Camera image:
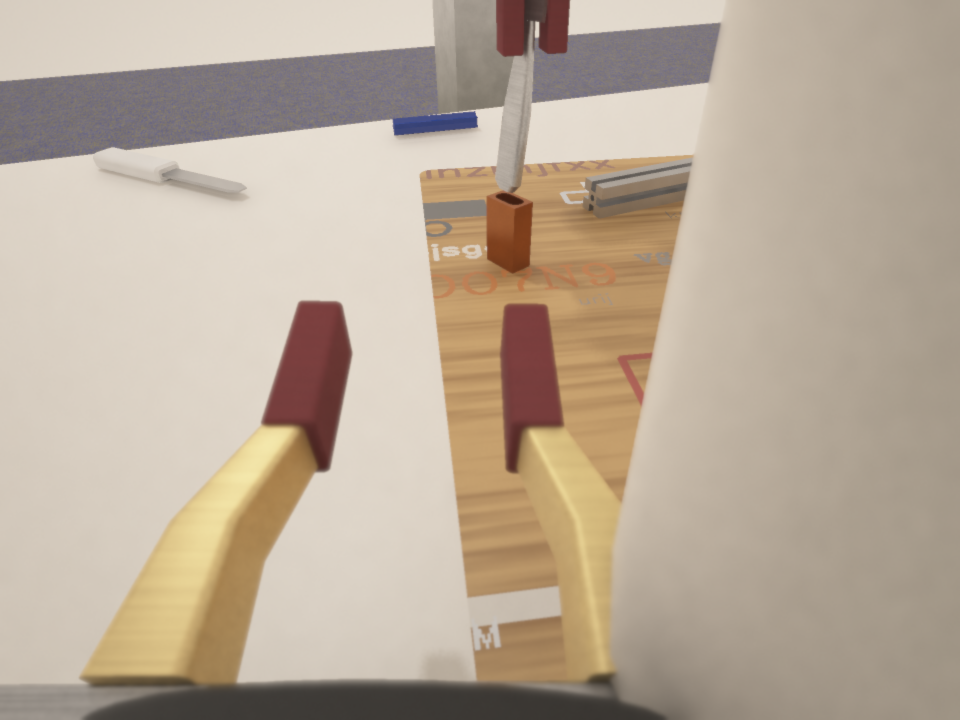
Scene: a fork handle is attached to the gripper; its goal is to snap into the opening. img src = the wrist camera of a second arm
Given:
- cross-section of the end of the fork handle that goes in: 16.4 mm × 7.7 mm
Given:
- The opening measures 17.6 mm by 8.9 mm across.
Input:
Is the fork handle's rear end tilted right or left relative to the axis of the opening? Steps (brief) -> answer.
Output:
Bottom at x=506, y=189
50 mm back along its center line: x=520, y=82
If it were straight, that would be at x=509, y=83
The difference has a component of 11.8 px right
At about 2.18 px/mm, that's 11.8 / 2.18 = 5.4 mm
Its rear end leans asin(5.4 / 50) = 6° that way, so its bottom points left
Answer: Right
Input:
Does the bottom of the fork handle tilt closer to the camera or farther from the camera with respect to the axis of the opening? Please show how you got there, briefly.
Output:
If it were straight, the fork handle would be seen about 68° from end-on
It's seen about 74° from end-on
Its rear end leans 74 - 68 = 6° farther from the camera, so its bottom points closer to the camera
Answer: Closer
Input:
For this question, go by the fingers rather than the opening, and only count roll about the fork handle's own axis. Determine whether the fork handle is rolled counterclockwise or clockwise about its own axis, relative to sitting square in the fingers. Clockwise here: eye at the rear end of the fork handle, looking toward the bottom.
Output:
Counterclockwise
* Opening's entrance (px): x=509, y=198
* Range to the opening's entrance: 29.8 cm
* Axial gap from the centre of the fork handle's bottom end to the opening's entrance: 5.3 mm
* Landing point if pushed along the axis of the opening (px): x=506, y=199
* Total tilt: 8 degrees
